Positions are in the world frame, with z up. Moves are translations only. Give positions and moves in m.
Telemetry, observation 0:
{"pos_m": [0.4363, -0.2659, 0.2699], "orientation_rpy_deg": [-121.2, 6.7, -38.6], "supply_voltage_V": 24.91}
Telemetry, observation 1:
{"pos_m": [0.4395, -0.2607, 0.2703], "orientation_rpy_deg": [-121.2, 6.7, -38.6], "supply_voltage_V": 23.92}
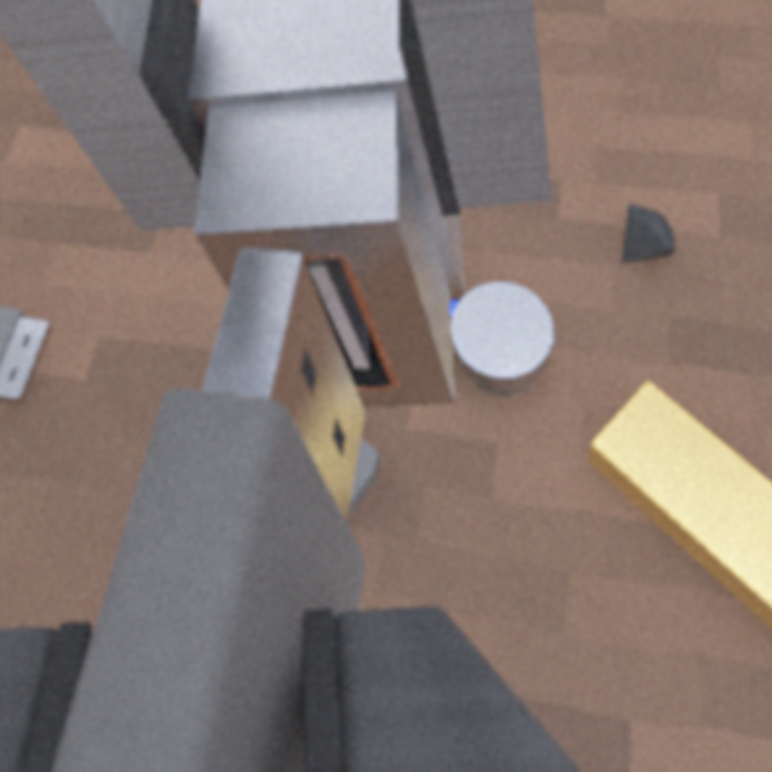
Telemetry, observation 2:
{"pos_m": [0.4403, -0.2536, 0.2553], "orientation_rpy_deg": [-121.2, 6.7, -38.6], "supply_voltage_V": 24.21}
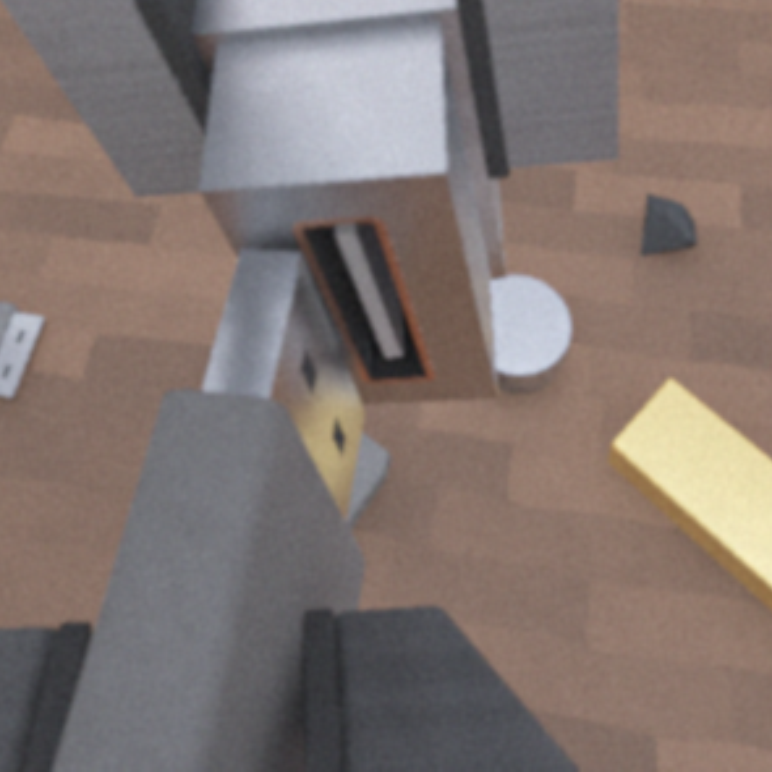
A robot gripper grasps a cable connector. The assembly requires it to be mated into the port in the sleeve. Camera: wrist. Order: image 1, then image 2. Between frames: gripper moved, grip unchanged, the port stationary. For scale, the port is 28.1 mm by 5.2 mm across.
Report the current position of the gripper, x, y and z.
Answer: [0.4403, -0.2536, 0.2553]
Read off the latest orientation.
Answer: [-121.2, 6.7, -38.6]
